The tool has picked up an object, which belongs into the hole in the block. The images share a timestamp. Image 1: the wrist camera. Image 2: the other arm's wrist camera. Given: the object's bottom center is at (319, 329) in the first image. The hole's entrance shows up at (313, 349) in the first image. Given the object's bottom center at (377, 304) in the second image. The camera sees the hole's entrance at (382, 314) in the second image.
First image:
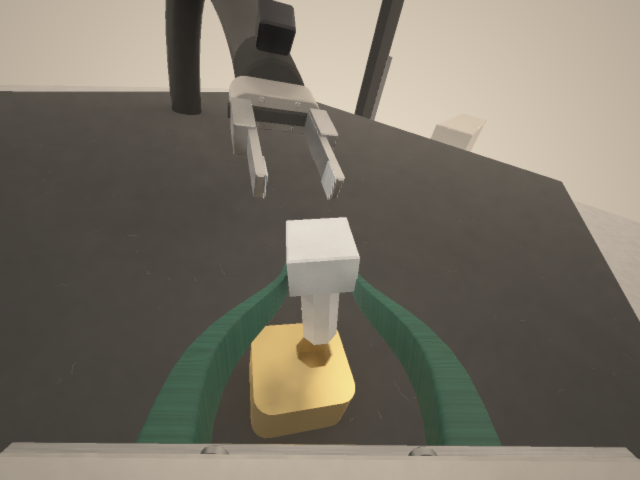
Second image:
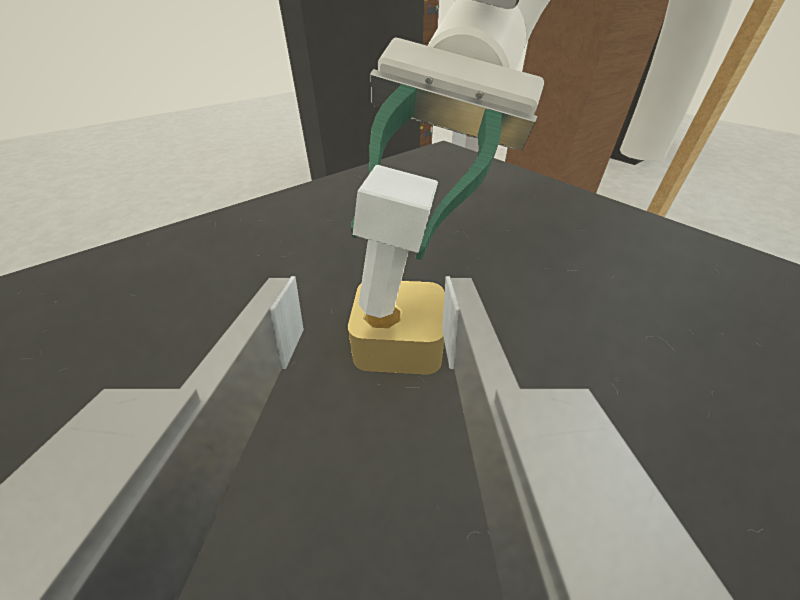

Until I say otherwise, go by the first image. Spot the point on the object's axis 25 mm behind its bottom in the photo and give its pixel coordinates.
(319, 306)

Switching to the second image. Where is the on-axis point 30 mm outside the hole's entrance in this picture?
(380, 280)

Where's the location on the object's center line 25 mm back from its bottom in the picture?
(383, 274)

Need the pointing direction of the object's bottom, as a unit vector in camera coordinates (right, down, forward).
[-0.19, 0.73, 0.66]

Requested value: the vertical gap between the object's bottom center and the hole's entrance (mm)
14.8

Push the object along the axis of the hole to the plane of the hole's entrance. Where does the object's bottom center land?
(378, 320)

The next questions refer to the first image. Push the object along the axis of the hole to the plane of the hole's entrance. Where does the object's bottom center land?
(315, 341)

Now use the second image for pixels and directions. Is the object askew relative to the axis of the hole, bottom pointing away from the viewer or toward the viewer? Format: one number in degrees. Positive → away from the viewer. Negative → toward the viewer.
1

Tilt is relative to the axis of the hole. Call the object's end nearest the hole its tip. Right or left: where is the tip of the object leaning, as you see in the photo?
left

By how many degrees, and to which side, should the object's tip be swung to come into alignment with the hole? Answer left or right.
11 degrees, right

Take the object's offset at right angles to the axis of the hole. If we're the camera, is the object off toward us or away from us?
toward us

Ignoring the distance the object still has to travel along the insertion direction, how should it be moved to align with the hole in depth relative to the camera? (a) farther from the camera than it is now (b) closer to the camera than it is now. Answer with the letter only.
a
